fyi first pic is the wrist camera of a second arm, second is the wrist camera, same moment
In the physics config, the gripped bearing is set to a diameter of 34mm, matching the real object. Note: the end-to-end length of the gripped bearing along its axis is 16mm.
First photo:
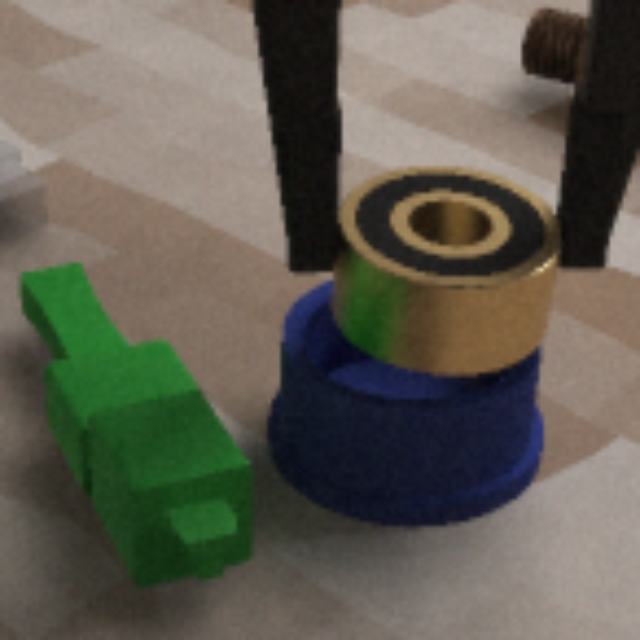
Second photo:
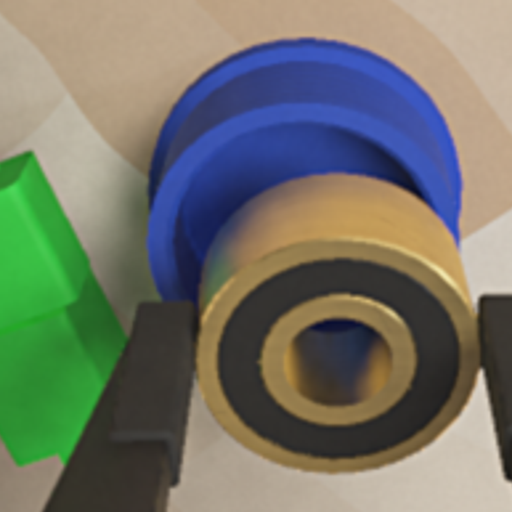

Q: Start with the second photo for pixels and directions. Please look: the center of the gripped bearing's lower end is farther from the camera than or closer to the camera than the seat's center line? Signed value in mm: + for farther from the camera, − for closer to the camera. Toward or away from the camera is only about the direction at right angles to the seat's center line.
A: 2.8
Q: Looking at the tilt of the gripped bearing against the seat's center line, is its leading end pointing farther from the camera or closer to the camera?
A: closer
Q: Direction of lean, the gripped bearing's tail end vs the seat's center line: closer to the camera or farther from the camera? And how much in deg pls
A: 4 degrees farther
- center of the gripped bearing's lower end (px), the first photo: (439, 309)
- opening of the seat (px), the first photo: (411, 334)
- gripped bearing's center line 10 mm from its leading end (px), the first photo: (446, 255)
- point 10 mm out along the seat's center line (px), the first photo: (415, 280)
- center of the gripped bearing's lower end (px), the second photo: (332, 291)
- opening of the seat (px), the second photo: (303, 249)
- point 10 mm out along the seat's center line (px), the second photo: (302, 285)
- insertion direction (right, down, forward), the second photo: [0.03, -0.41, 0.91]
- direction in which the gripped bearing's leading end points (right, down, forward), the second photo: [0.00, -0.46, 0.89]
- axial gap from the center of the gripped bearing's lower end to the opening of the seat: 6.5 mm
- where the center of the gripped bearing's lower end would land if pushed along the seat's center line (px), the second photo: (331, 268)
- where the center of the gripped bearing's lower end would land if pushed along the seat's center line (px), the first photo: (437, 343)
